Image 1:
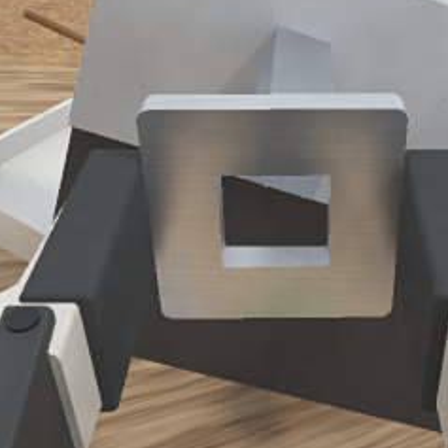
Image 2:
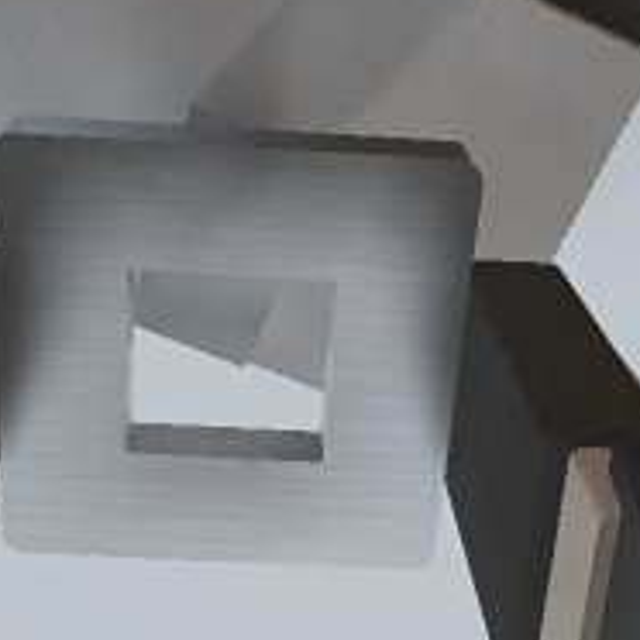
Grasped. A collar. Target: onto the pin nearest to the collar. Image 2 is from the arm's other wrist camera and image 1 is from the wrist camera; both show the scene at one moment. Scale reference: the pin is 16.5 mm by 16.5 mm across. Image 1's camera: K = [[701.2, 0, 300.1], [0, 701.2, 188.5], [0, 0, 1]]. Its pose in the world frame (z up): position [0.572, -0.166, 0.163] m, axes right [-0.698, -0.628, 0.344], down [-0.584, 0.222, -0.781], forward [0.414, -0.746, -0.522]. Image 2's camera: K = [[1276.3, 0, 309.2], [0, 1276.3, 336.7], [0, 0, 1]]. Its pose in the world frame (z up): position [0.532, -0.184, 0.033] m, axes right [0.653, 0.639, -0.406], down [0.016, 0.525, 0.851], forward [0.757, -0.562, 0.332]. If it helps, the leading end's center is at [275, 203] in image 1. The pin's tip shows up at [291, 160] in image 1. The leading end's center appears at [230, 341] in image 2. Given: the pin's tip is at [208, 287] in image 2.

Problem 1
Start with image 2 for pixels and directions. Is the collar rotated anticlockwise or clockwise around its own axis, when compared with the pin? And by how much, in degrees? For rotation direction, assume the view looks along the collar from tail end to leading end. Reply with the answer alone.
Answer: Anticlockwise, 20°
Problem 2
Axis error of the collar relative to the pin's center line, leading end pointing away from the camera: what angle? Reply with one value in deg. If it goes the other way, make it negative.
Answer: -2
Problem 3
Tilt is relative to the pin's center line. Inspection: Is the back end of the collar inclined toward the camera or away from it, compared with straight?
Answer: The back end is inclined 2° away from the camera.
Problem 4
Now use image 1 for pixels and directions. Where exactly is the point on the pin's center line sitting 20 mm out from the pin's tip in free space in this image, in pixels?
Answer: [289, 212]
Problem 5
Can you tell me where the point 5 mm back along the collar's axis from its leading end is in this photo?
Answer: [275, 217]
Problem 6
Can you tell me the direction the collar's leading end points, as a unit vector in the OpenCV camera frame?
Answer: [-0.01, -0.52, 0.86]
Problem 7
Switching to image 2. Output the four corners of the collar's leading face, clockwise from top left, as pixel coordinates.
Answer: [1, 112], [476, 141], [425, 537], [14, 518]
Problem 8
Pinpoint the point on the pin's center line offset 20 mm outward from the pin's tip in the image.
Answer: [202, 351]
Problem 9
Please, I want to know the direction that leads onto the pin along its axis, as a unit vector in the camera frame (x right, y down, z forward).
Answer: [-0.04, -0.38, 0.92]
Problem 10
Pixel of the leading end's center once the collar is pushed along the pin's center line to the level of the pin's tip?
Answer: [232, 289]
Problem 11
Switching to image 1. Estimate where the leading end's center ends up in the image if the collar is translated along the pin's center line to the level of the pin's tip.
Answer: [278, 160]
